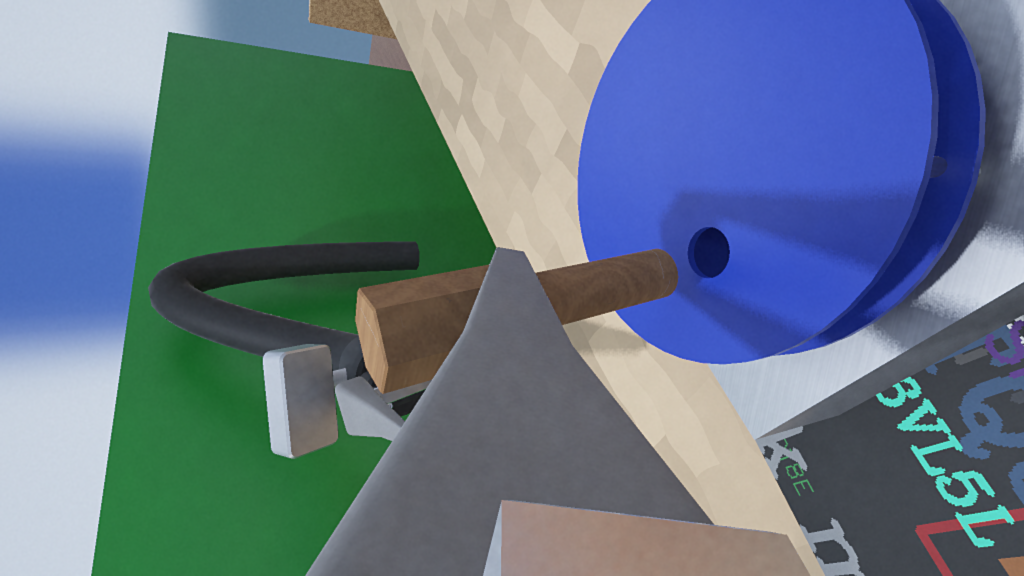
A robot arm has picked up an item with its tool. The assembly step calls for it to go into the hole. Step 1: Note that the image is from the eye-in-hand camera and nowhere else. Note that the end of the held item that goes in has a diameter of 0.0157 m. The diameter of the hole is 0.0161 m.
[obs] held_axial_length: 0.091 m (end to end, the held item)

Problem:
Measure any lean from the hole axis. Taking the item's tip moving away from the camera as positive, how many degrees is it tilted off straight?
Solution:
2°
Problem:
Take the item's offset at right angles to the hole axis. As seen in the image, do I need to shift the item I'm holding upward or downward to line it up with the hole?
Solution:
upward
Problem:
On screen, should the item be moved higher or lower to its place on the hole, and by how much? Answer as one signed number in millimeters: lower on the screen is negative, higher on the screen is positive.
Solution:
+6.0 mm
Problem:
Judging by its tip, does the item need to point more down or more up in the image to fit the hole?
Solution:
down
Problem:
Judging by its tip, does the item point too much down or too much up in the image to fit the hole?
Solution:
up
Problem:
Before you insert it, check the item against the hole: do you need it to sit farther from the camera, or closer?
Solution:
Closer
